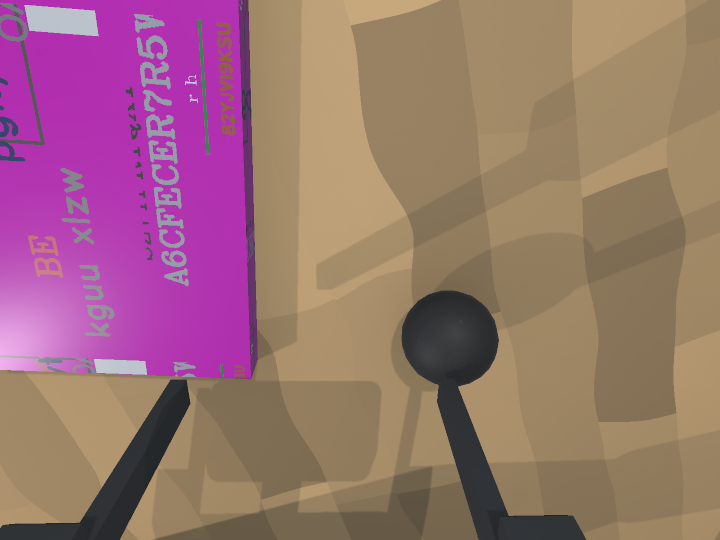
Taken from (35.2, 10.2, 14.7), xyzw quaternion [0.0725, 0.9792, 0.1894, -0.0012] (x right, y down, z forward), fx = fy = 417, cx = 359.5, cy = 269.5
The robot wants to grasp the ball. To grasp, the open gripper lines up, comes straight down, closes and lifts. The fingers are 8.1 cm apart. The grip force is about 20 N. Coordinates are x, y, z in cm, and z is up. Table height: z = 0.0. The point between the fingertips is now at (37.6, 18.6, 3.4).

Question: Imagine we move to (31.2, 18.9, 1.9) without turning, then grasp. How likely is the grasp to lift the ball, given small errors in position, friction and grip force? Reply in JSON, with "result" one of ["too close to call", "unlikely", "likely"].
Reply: {"result": "likely"}

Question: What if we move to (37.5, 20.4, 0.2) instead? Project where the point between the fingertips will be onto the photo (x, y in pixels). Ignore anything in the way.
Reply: (330, 375)

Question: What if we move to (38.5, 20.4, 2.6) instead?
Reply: (299, 419)

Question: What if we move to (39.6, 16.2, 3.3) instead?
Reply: (237, 331)

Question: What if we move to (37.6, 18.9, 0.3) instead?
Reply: (321, 344)

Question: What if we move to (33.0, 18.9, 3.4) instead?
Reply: (454, 376)

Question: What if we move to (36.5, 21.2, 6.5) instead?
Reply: (361, 528)

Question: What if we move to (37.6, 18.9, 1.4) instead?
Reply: (319, 360)

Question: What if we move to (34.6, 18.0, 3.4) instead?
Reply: (403, 360)
